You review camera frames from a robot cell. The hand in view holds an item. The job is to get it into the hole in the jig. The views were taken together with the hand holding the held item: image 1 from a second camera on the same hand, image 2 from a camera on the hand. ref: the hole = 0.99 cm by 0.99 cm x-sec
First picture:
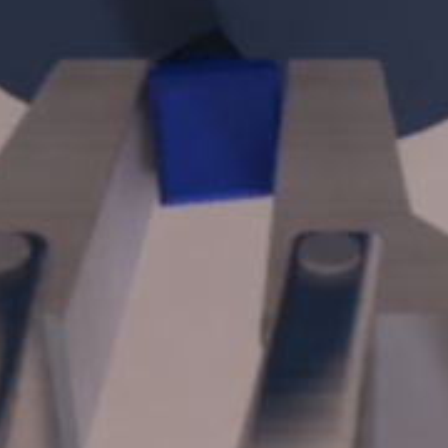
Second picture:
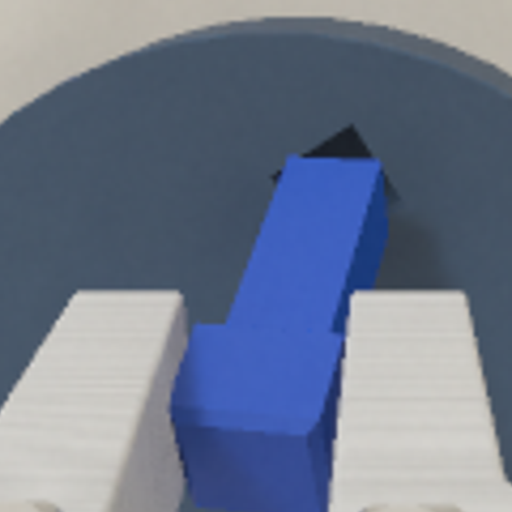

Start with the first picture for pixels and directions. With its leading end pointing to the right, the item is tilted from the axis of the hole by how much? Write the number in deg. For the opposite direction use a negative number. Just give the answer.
-3

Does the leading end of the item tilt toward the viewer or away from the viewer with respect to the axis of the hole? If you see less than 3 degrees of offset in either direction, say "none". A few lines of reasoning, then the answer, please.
If it were straight, the item would be seen about 37° from end-on
It's seen about 8° from end-on
Its back end leans 37 - 8 = 29° toward the viewer, so its leading end points away from the viewer
Final answer: Away

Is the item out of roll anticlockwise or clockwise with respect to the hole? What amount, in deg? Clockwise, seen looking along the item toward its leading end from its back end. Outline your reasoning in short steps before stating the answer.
Across its leading end, its midline runs from (166, 94) to (239, 88)
Matched to the hole, that would run from (174, 112) to (232, 69)
So it's rolled about 33° clockwise
Final answer: 33 degrees clockwise
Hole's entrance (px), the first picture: (209, 70)
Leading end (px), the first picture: (203, 91)
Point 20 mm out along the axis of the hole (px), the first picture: (201, 170)
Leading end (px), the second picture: (339, 195)
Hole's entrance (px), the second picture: (337, 191)
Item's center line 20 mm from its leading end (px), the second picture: (292, 338)
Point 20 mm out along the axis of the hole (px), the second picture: (313, 234)
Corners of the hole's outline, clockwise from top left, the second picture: (270, 176), (351, 123), (405, 205), (324, 256)
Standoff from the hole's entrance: 4.0 mm
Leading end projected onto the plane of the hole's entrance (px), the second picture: (343, 187)
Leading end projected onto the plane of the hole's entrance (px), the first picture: (204, 72)

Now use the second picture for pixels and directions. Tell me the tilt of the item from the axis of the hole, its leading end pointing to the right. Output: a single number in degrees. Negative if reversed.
7

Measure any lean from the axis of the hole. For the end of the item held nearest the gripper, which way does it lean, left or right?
left
